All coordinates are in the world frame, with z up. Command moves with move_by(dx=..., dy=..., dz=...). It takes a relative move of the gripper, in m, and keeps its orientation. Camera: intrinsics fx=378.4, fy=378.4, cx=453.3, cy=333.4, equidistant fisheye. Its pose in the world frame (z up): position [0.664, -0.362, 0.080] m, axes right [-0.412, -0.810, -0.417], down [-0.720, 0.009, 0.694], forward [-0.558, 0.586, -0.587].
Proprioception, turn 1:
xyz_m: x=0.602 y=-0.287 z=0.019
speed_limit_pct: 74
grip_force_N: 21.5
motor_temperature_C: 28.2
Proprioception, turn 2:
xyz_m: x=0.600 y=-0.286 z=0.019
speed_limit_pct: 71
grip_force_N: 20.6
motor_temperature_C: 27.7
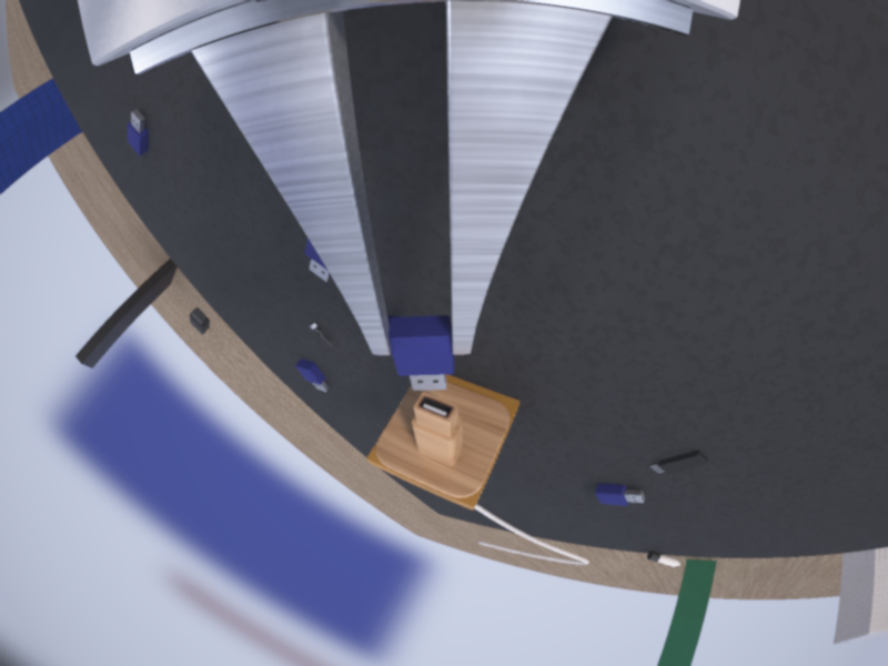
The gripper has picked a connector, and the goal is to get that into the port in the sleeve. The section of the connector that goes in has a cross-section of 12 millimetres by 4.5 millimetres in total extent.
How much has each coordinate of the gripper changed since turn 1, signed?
x=-0.002 y=0.001 z=0.000
